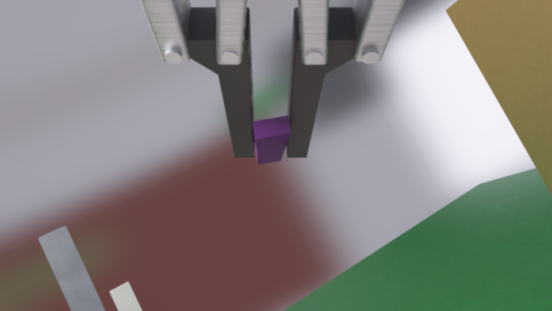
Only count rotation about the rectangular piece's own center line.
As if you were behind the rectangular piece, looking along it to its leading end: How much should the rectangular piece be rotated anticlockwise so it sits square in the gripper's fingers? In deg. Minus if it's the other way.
-10
